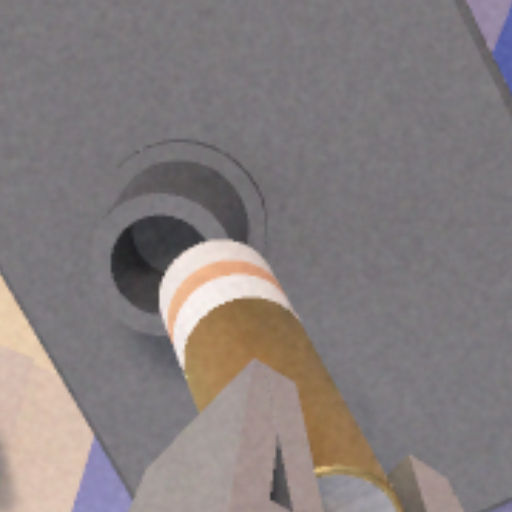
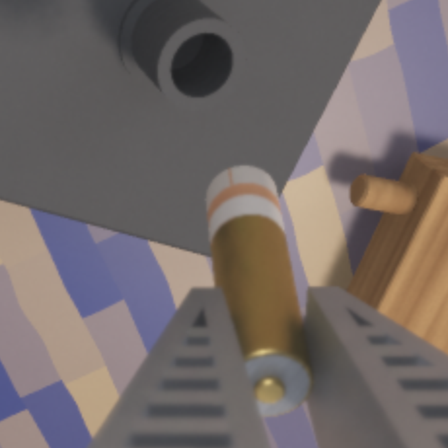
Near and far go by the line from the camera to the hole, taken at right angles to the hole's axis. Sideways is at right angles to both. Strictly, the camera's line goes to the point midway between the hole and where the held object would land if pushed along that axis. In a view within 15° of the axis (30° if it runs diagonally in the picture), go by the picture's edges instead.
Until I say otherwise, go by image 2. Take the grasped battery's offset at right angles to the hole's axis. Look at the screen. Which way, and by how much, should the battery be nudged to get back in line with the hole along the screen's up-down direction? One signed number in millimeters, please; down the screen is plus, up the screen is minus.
-10.2 mm

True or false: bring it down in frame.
False

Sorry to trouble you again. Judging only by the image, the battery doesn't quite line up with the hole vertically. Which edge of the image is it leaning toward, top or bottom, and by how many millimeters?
Bottom, 10.2 mm

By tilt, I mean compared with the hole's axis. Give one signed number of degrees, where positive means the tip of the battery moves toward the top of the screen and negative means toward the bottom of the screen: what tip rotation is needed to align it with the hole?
-6

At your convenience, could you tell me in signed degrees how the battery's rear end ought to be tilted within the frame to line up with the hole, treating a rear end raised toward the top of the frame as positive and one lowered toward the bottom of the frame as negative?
+6°

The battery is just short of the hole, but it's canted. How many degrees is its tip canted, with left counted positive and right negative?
-16°

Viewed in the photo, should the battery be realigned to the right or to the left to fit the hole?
Right

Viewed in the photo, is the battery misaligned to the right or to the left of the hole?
Left

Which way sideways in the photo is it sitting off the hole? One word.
left
